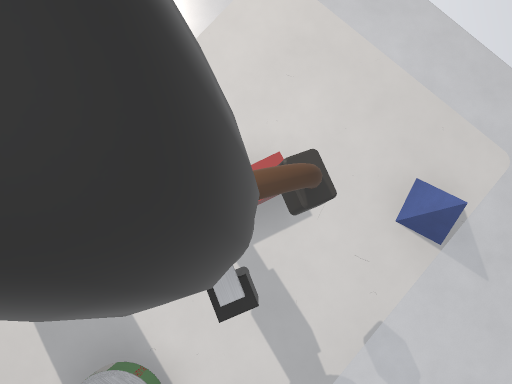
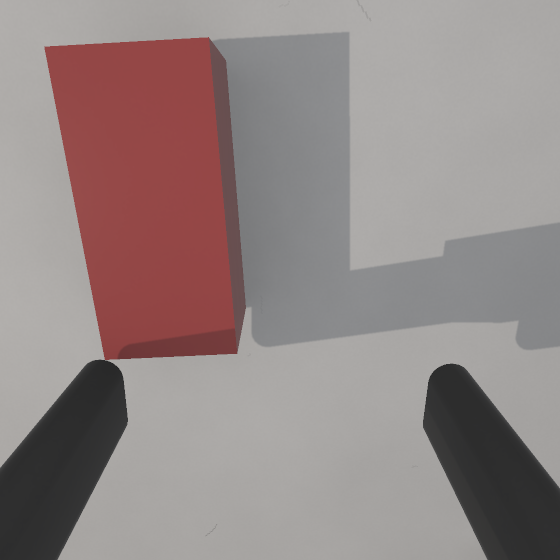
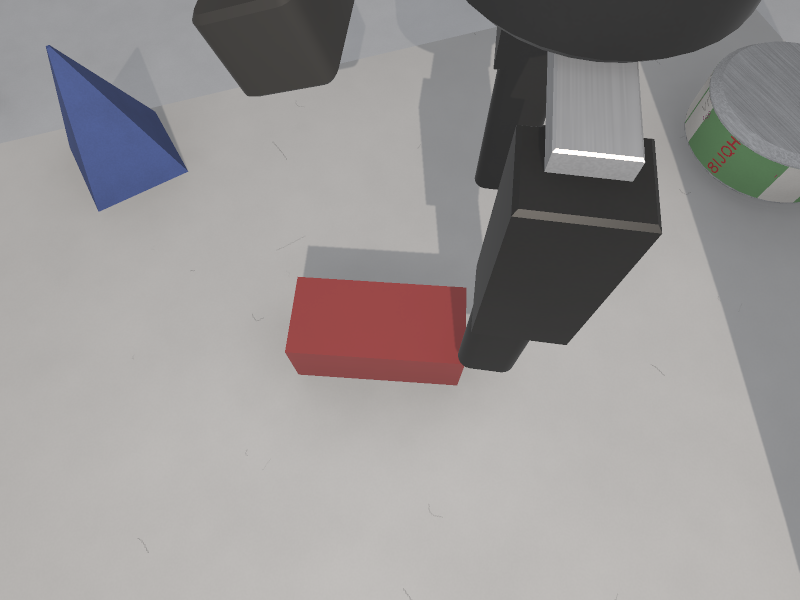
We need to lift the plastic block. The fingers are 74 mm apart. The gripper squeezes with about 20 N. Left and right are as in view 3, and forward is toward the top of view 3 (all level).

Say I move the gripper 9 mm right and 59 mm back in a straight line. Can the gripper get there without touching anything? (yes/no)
yes
